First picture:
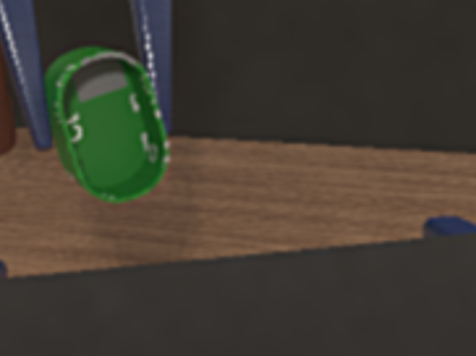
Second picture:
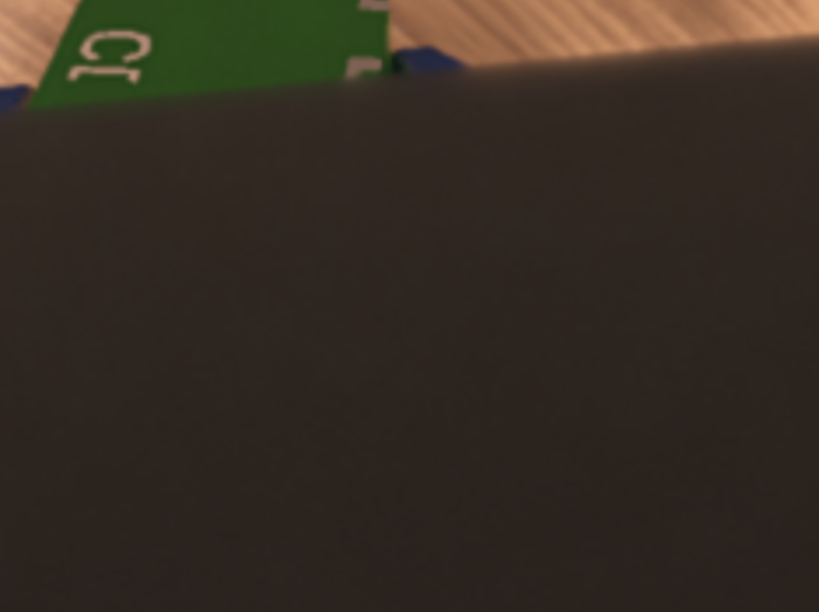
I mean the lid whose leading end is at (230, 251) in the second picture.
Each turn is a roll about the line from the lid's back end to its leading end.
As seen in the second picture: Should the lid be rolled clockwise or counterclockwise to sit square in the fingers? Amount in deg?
Counterclockwise, 13.5°
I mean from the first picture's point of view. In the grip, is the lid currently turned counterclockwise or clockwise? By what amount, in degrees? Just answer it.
Counterclockwise, 13.5°
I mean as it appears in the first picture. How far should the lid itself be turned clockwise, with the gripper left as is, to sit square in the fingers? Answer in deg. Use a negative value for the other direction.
+13.5
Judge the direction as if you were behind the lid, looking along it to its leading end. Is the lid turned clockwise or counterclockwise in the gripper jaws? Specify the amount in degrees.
Clockwise, 13.5°
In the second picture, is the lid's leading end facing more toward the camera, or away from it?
Away
